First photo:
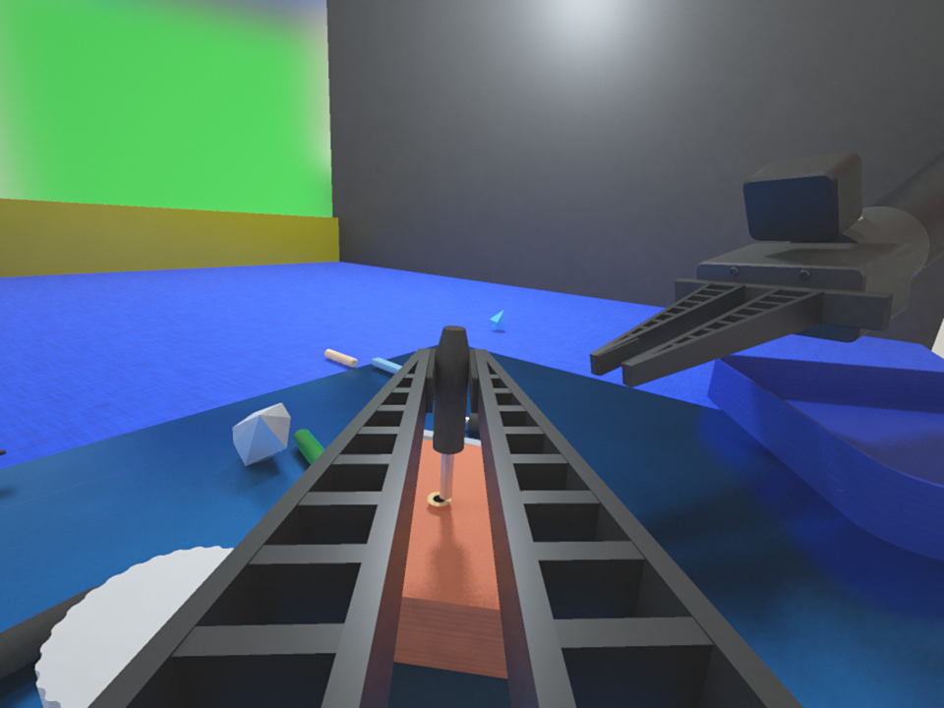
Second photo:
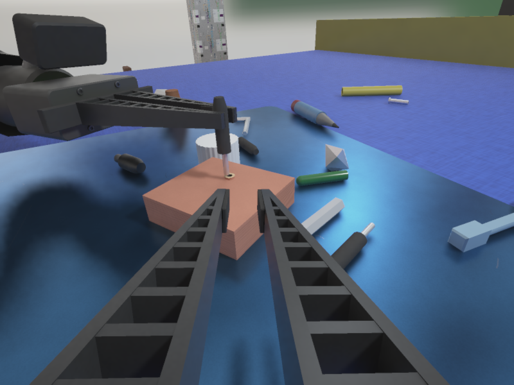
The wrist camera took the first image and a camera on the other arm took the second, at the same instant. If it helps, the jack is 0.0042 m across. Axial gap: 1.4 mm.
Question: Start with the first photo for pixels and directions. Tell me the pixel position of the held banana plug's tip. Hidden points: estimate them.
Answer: (445, 497)
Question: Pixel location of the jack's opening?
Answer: (439, 498)
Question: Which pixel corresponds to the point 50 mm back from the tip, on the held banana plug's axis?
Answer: (453, 345)
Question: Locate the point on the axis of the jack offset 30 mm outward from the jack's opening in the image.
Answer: (443, 412)
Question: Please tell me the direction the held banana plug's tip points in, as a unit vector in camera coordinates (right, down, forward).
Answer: [-0.06, 0.96, 0.29]
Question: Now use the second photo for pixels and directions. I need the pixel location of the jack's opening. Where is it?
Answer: (229, 175)
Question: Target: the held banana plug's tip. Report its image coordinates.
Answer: (226, 174)
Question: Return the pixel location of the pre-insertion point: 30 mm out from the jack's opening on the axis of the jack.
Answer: (225, 136)
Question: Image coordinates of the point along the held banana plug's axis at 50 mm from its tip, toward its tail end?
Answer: (219, 105)
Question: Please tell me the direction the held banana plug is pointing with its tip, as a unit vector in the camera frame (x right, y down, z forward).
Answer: [0.04, 0.86, 0.51]
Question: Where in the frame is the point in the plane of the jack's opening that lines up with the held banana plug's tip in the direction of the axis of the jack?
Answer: (226, 176)
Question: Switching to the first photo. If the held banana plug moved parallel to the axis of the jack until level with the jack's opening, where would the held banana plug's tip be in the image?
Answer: (445, 501)
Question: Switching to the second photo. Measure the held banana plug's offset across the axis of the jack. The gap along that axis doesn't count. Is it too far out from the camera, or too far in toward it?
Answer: Too far in toward the camera, 1 mm.
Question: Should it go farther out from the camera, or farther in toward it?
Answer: Farther out from the camera, 1 mm.
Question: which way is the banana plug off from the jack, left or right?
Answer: left
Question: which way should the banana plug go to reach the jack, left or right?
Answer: right
